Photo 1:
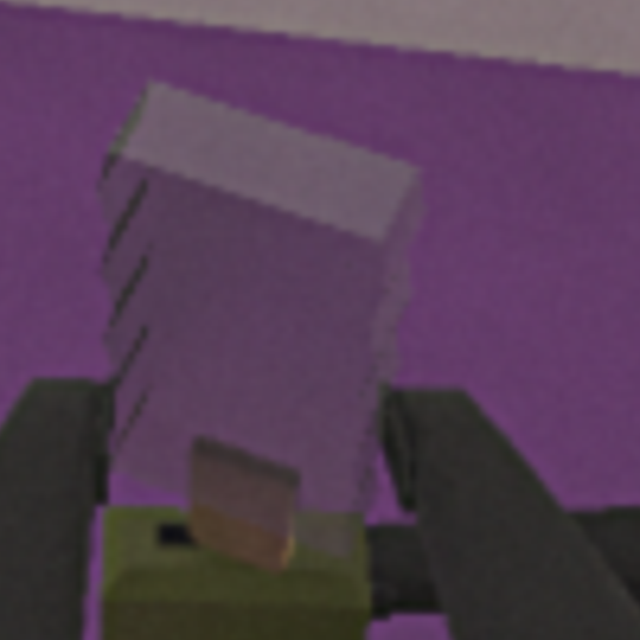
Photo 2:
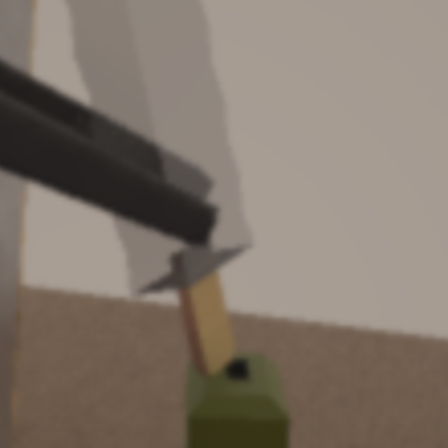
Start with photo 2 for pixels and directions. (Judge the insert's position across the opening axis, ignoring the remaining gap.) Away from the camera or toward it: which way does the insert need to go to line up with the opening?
away

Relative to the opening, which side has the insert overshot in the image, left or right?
Left

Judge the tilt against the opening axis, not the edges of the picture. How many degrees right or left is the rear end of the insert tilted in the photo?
14° left.

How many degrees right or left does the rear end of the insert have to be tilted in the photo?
14° right.
